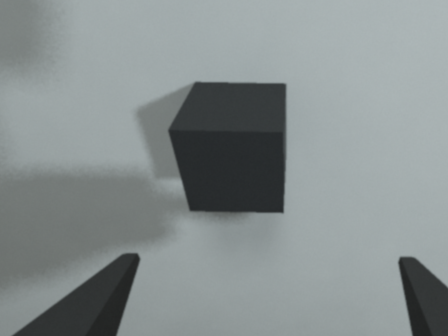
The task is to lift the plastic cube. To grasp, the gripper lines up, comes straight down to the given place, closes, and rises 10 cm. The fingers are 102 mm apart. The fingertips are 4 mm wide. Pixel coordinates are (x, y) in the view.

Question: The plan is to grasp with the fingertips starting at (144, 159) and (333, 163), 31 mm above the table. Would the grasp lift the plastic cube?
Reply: Yes.
